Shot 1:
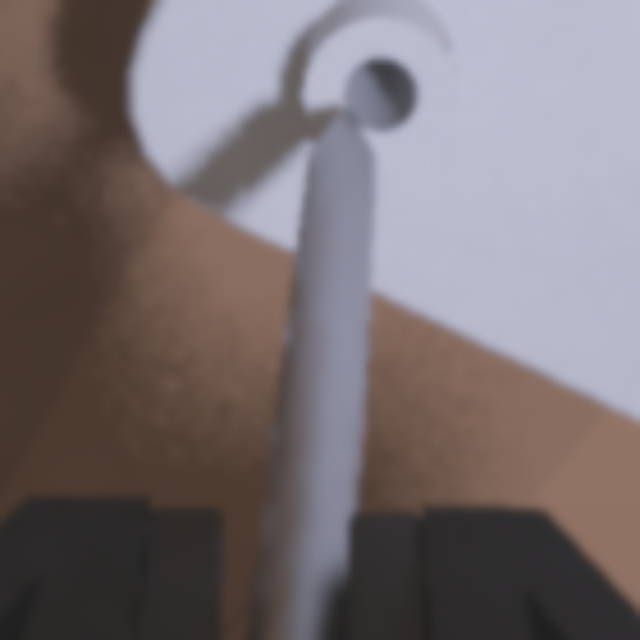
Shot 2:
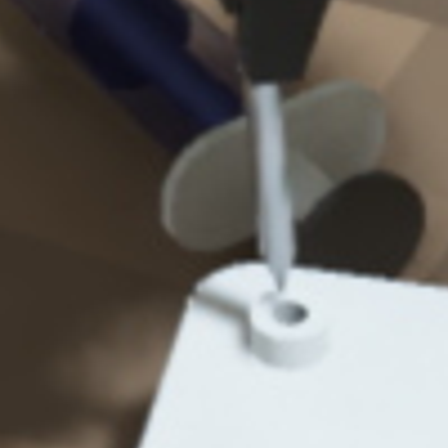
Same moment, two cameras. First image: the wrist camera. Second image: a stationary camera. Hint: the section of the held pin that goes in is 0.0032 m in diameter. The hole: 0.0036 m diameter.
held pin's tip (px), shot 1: (347, 112)
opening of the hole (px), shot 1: (380, 94)
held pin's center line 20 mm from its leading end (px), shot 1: (322, 382)
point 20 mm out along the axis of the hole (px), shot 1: (390, 313)
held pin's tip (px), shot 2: (282, 292)
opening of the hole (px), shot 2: (289, 313)
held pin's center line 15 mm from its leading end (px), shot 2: (268, 166)
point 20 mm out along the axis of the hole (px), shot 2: (291, 147)
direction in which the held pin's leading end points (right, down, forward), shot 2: [0.10, 0.79, 0.60]
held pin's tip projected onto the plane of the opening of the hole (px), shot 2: (282, 303)
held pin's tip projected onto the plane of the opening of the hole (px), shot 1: (347, 100)

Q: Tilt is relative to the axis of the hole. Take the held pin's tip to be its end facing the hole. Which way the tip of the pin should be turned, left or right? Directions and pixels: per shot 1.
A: It should be turned to the left.

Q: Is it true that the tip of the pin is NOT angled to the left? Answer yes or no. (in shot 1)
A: yes

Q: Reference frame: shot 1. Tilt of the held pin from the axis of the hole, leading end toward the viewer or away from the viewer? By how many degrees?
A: 4.6° toward

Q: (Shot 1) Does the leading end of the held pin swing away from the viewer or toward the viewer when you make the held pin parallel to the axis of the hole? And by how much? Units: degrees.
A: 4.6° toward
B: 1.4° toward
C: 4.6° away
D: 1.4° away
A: C
